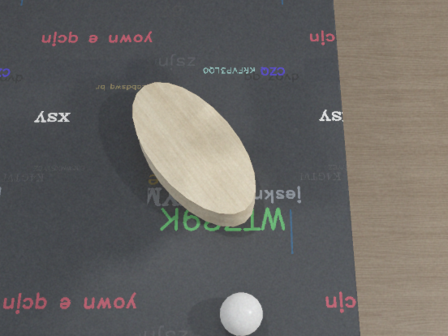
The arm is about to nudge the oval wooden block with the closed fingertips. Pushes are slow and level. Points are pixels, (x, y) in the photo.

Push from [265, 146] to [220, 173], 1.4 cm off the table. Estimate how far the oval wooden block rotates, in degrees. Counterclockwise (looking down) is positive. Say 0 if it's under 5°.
-26
